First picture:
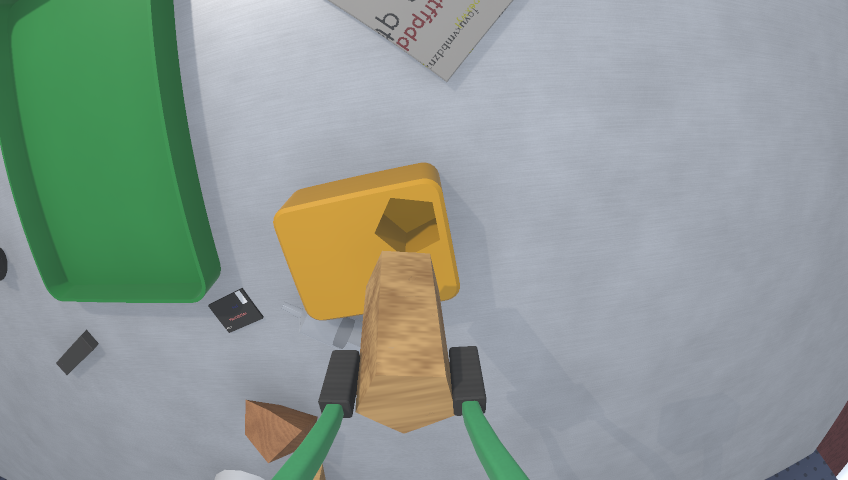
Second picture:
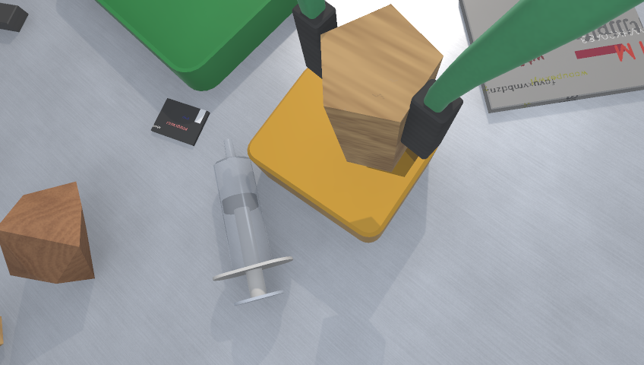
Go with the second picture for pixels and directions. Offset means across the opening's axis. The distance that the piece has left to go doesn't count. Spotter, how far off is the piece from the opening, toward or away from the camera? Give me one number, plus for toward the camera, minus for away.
+7.5 mm
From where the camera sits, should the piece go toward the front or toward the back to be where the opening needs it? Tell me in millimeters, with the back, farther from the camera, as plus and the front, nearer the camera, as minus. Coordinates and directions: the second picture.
+7.5 mm
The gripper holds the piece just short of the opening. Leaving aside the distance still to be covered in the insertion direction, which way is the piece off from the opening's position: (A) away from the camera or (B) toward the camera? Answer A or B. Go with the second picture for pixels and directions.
B
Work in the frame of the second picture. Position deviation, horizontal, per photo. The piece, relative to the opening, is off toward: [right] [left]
Left
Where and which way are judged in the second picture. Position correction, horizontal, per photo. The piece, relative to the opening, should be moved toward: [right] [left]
Right
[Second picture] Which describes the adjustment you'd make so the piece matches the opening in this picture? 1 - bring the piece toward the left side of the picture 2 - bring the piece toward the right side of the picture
2
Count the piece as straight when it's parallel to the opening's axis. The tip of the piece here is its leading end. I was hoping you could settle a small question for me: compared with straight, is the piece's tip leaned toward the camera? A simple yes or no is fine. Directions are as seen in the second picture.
No
